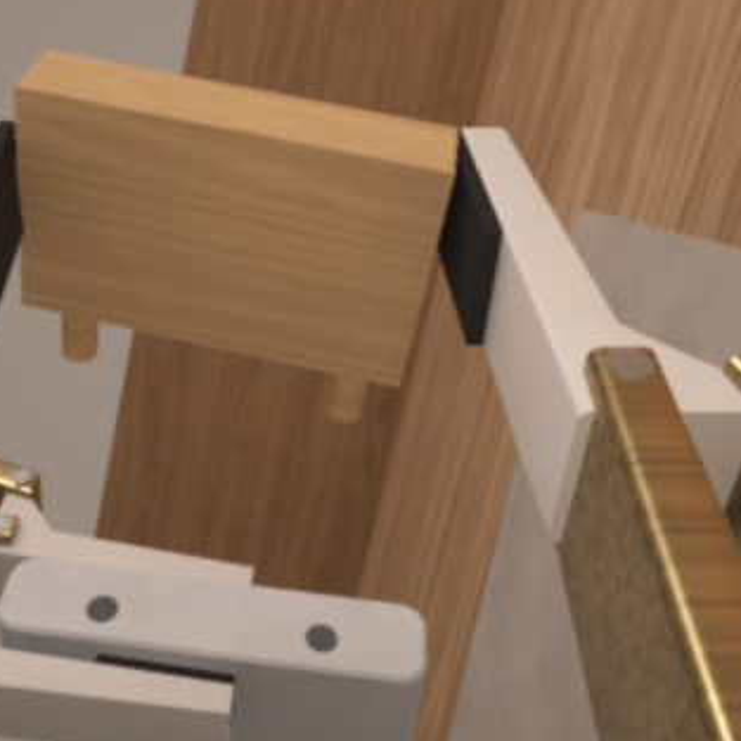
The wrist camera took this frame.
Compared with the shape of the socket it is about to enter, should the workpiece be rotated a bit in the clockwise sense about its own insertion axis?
No
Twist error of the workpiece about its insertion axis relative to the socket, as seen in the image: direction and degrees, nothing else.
clockwise 4°
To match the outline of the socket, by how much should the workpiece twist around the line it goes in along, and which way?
Anticlockwise, 4°.
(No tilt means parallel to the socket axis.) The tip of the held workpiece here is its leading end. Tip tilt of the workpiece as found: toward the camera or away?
As found, the tip is tilted 4° away from the camera.
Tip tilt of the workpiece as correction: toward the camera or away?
As correction, the tip should be tilted 4° toward the camera.
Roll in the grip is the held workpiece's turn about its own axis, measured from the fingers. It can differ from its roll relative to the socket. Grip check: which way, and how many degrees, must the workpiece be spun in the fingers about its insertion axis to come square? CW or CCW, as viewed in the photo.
CCW 12°
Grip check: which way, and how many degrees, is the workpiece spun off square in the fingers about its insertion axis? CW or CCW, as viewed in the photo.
CW 12°
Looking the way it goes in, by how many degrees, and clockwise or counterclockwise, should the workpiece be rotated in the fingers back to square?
It should be rotated 12° counterclockwise back to square.
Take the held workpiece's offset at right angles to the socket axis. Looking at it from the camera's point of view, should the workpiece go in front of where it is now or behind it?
behind
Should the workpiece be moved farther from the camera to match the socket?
Yes
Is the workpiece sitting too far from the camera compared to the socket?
No
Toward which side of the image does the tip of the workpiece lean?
Left
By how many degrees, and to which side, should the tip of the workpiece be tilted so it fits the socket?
4° to the right
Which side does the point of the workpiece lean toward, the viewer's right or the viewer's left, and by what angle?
The viewer's left, 4°
